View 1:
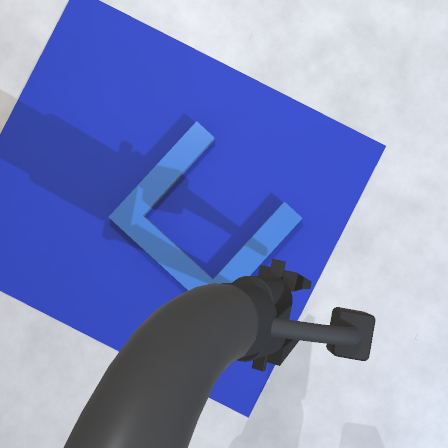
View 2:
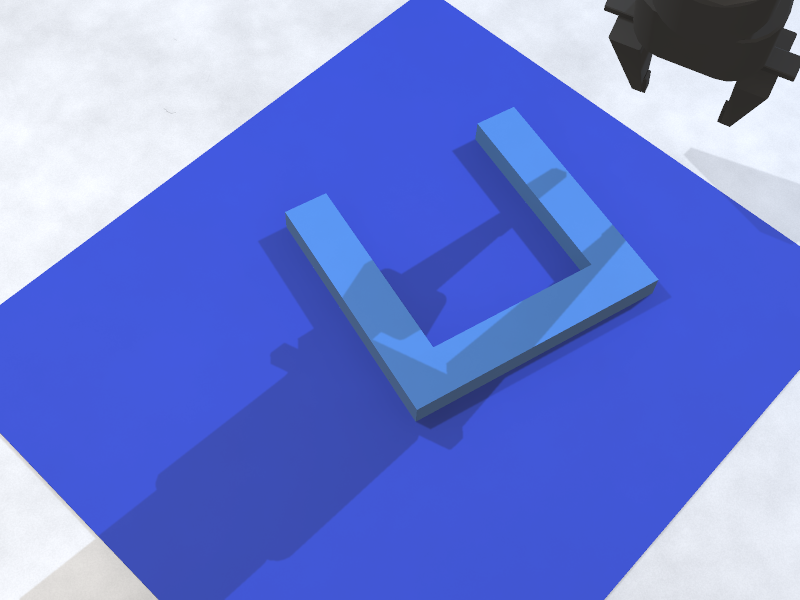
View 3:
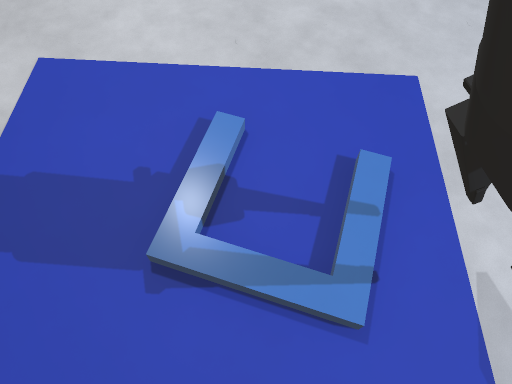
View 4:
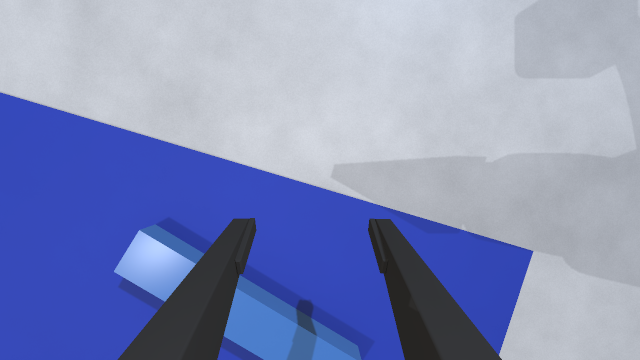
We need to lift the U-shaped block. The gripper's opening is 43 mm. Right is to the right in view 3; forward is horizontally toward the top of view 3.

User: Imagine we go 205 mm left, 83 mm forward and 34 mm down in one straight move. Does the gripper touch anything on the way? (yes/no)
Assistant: no
